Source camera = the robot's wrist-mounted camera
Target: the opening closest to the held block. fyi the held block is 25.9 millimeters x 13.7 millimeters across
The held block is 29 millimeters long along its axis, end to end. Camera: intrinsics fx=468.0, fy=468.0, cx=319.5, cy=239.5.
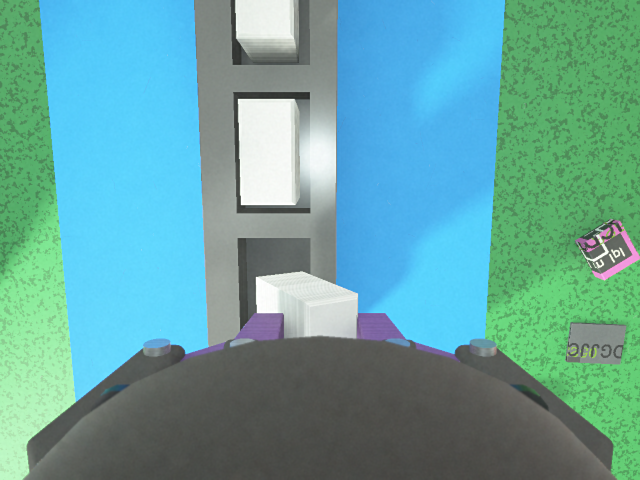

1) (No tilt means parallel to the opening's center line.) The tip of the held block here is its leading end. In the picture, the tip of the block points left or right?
left

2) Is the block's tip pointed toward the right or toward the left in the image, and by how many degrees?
Toward the left, 28°

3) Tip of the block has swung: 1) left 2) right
1

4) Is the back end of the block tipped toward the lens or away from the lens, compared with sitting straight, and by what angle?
Toward the lens, 10°

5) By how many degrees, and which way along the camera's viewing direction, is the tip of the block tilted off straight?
10° away from the camera

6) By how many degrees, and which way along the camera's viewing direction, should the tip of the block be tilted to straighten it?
10° toward the camera

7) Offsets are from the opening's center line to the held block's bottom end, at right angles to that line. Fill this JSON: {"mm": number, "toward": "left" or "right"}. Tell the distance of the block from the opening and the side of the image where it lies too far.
{"mm": 3, "toward": "right"}

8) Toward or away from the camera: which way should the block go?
Toward the camera

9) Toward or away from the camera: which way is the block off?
Away from the camera

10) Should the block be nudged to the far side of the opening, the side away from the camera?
No
